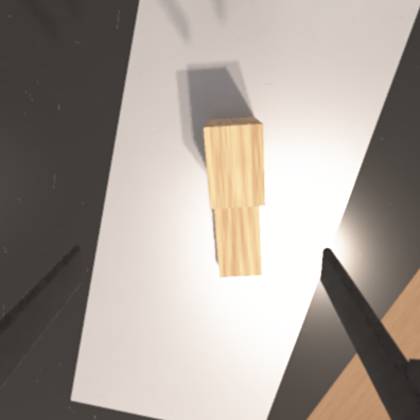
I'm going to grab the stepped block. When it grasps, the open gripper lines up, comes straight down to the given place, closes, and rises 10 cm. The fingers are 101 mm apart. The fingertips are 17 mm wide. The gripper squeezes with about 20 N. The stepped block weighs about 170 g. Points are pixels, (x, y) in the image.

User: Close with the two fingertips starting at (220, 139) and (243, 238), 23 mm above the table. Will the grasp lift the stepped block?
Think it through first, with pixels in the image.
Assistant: Way in: a finger hits the stepped block at (229, 143).
Answer: No.
